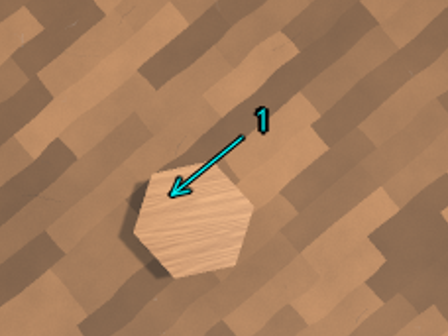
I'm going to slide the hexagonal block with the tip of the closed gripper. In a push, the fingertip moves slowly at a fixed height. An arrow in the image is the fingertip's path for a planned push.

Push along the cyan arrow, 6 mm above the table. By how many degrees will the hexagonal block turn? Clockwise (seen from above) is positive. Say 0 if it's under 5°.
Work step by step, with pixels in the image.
The push goes from [241, 137] to [172, 194].
In the image, it goes mostly left.
The center of mass is at [191, 222].
The push's line passes above the center of mass.
Pushing left, above the center of mass, turns it counterclockwise.
Answer: -34
